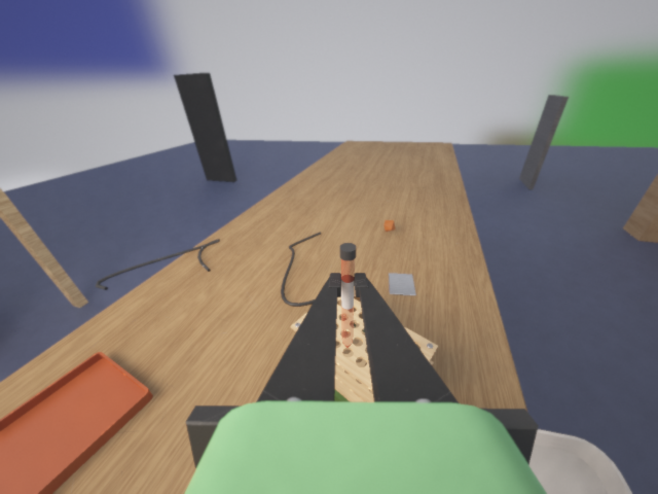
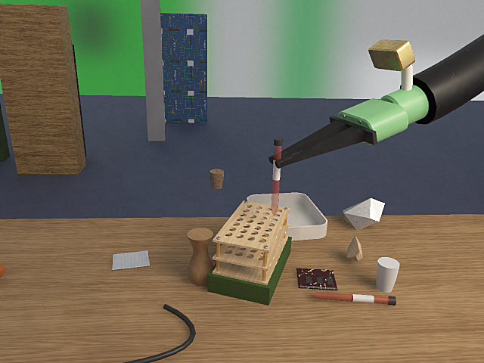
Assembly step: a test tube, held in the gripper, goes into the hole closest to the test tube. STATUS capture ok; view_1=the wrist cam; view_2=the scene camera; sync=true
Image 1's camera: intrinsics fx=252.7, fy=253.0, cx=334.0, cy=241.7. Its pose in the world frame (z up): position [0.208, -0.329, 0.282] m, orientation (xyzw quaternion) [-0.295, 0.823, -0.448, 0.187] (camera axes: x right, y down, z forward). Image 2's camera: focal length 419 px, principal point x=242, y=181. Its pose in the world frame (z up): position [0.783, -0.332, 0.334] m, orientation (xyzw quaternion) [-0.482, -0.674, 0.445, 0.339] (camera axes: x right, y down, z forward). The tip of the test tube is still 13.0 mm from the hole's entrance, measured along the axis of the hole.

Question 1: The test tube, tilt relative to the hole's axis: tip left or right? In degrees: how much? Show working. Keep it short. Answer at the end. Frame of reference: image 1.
Tip at x=347, y=347
50 mm back along its center line: x=347, y=306
If it were straight, that would be at x=346, y=306
The difference has a component of 1.2 px right
At about 1.3 px/mm, that's 1.2 / 1.3 = 0.9 mm
Its rear end leans asin(0.9 / 50) = 1° that way, so its tip points left
Final answer: 1° left
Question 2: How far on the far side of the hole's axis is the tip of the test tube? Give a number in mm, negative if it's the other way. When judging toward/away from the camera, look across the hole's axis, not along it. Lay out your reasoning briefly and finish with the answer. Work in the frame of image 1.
Image 1: tip at x=347, y=347, hole at x=348, y=352
Image 2: tip at x=274, y=215, hole at x=271, y=224
Let g be the gap along the axis, d the offset away from image 1's camera, and s the offset to the right in image 1
s ≈ -0.6 mm
In image 1 it looks 4.4 mm out along the axis: 0.57 g + 0.82 d = 4.4
In image 2 it looks 12.0 mm out along the axis: 0.89 g - 0.21 d + 0.41 s = 12.0
Solving: g = 12.9 mm, d = -3.6 mm
Final answer: -3.6
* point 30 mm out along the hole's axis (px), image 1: x=347, y=330
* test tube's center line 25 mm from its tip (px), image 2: x=275, y=198
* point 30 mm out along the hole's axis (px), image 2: x=272, y=204
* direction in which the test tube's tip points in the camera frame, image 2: [-0.02, 0.93, 0.36]
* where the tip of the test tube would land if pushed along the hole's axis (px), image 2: x=273, y=224
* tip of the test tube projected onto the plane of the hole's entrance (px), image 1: x=347, y=356
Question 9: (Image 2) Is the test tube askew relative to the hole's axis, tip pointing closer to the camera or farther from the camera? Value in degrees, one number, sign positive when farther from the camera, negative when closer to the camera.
-1
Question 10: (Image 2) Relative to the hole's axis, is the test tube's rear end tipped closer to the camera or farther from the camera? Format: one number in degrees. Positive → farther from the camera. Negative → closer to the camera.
1
